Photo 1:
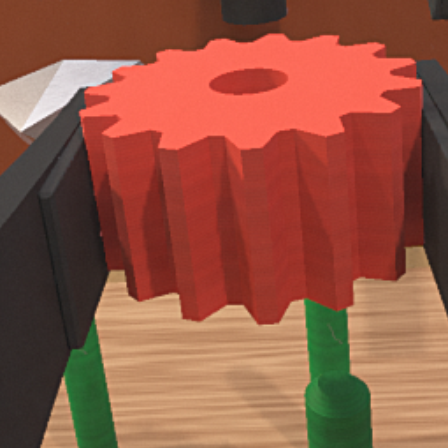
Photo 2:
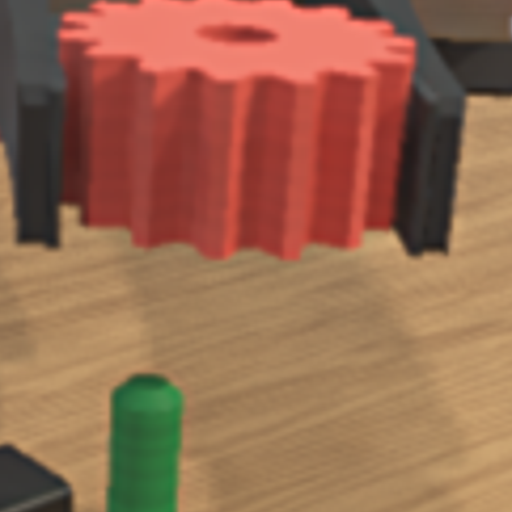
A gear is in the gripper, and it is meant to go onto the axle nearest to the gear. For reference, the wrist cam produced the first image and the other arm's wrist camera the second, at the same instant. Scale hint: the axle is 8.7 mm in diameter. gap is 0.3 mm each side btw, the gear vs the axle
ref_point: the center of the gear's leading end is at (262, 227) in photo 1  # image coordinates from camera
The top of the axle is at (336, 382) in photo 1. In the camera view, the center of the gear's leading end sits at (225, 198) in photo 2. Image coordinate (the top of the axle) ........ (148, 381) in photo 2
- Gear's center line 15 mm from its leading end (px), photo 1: (251, 114)
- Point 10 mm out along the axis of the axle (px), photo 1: (332, 318)
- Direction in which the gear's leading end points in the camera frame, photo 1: [0.10, 0.94, 0.32]
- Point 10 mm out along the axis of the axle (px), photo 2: (151, 304)
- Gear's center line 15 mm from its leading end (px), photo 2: (234, 70)
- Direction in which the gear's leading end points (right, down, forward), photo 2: [-0.05, 0.93, 0.36]
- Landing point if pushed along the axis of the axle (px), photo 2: (213, 383)
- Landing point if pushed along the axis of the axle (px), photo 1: (277, 384)
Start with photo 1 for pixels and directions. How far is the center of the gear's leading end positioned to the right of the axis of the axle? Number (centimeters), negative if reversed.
-0.8
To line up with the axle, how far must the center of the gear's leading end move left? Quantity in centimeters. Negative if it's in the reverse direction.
-0.8
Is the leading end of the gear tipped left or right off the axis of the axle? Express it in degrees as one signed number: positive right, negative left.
0
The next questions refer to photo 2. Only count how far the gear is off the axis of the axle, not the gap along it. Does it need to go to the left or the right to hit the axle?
left
